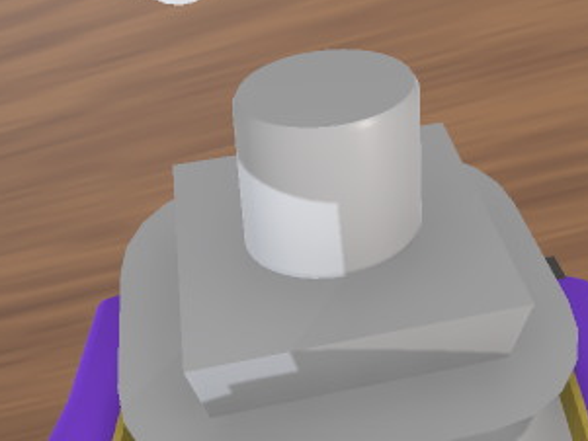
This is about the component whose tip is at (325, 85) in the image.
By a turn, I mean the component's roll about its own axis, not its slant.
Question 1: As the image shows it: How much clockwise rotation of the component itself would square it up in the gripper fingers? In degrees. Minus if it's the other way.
+10

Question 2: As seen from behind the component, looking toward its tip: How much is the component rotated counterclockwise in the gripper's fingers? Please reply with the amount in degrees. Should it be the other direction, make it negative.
-10
